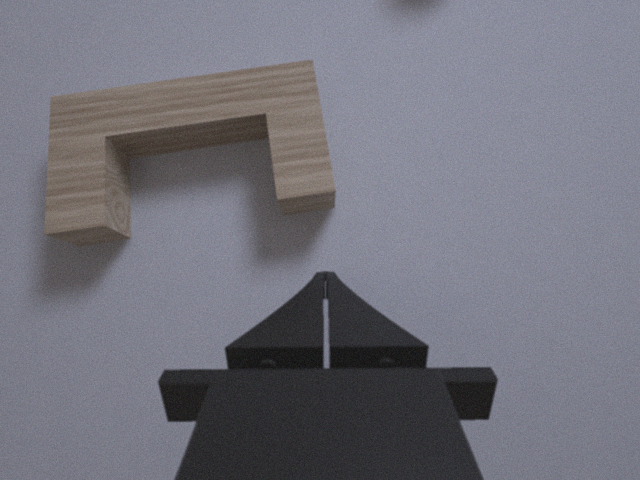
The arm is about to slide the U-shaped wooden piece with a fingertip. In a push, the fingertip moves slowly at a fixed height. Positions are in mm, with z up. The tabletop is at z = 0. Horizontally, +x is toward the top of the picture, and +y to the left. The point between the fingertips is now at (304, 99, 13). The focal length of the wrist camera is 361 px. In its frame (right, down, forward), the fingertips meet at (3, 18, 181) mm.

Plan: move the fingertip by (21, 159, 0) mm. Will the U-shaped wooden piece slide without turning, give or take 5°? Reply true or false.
true

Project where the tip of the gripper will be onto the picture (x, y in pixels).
(22, 236)
